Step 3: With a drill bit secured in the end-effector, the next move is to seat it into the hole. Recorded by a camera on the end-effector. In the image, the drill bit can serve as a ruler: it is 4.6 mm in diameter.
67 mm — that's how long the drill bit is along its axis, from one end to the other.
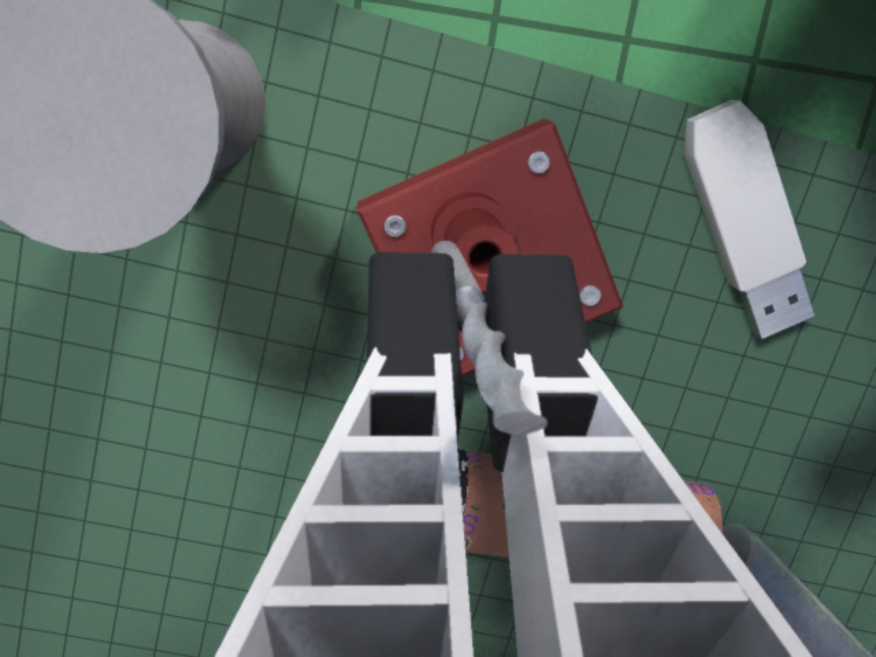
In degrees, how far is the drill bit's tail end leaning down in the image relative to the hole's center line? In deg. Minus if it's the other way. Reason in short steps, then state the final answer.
Leading end at (445, 254)
50 mm back along its center line: (490, 356)
If it were straight, that would be at (481, 356)
The difference has a component of 0.3 px up in the image
At about 9.15 px/mm, that's 0.3 / 9.15 = 0.0 mm
Its tail end leans asin(0.0 / 50) = 0° that way
=> 0

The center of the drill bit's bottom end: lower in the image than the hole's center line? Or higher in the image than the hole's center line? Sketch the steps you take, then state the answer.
Leading end at (445, 254), hole at (485, 258)
Gap along the axis ≈ 1.8 mm
Pushed straight in, it lands at (444, 251)
Its miss has a component of 7.4 px up in the image
Scale that way ≈ 6.07 px/mm
Offset = 7.4 / 6.07 = 1.2 mm
=> Higher

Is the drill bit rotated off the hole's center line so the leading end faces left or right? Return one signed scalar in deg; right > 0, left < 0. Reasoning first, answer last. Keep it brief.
Leading end at (445, 254)
50 mm back along its center line: (490, 356)
If it were straight, that would be at (481, 356)
The difference has a component of 8.9 px right
At about 9.62 px/mm, that's 8.9 / 9.62 = 0.9 mm
Its tail end leans asin(0.9 / 50) = 1° that way, so its leading end points left
=> -1

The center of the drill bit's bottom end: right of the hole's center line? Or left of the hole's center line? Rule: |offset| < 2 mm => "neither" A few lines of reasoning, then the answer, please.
Leading end at (445, 254), hole at (485, 258)
Gap along the axis ≈ 1.8 mm
Pushed straight in, it lands at (444, 251)
Its miss has a component of 41.5 px left
Scale that way ≈ 6.16 px/mm
Offset = 41.5 / 6.16 = 6.7 mm
=> Left

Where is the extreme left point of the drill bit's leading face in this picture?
(433, 254)

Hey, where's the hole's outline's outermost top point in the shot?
(485, 242)

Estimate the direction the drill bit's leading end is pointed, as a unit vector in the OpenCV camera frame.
[-0.08, -0.30, 0.95]

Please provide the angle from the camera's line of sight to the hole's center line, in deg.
14°
